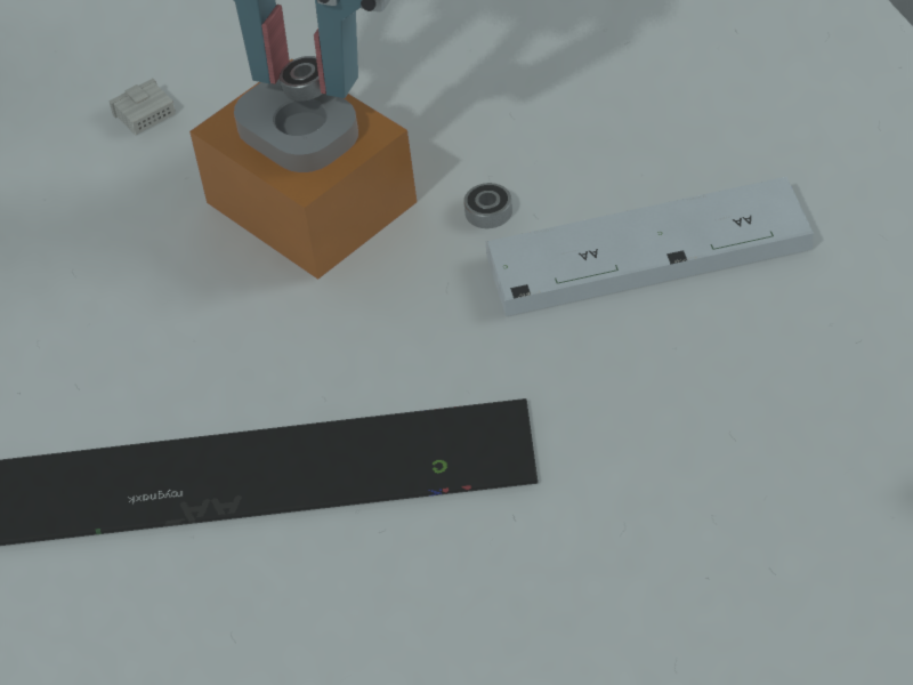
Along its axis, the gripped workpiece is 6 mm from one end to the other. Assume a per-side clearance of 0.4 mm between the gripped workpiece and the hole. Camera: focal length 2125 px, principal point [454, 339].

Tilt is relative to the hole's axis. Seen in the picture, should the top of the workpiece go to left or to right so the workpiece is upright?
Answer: right

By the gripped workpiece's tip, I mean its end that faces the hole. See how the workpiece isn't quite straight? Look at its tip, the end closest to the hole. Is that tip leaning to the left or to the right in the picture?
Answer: Right

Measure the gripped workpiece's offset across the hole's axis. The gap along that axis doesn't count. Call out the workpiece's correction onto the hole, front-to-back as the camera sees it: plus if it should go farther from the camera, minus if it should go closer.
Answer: -9.5 mm

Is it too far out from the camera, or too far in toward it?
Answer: Too far out from the camera, 9.5 mm.

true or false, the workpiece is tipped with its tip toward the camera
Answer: true

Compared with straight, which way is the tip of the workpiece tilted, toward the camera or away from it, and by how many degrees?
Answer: Toward the camera, 4°

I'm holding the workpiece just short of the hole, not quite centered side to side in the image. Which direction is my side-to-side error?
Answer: Rightward.

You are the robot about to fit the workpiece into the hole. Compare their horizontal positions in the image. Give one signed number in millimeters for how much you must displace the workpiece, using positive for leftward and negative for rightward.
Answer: +4.2 mm

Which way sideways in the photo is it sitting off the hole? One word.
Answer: right
